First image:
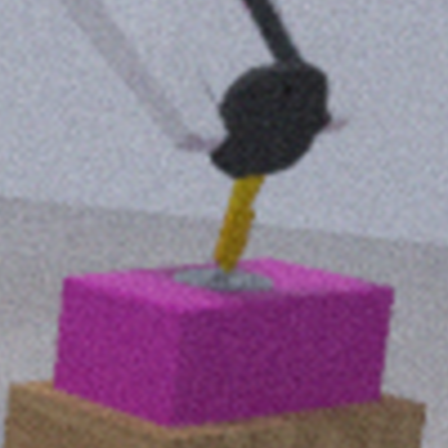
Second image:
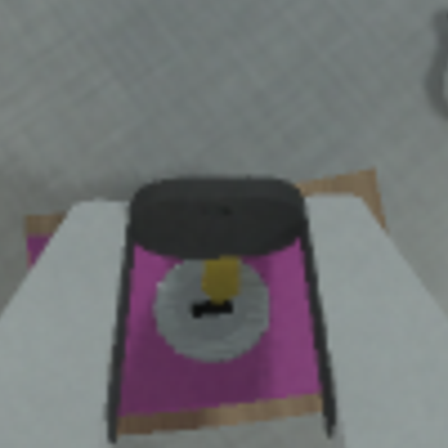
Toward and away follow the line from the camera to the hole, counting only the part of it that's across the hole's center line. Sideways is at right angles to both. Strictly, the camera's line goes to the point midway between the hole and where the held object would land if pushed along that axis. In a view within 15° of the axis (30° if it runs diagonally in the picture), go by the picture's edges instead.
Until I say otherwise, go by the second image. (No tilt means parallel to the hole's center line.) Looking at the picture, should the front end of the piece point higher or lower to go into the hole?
higher

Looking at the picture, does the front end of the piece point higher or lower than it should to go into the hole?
lower

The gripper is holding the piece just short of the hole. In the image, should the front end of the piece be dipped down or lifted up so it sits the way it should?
up

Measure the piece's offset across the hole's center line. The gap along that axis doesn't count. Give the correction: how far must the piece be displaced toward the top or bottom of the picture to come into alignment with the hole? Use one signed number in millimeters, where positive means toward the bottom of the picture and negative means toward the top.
+2 mm

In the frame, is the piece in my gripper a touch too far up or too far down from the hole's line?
up

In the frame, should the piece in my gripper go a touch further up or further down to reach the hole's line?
down

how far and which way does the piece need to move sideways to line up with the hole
1 mm left

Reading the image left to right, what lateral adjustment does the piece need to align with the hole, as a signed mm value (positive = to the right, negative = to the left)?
-1 mm

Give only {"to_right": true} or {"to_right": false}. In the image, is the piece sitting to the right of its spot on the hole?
{"to_right": true}

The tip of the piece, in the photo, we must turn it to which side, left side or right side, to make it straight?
right
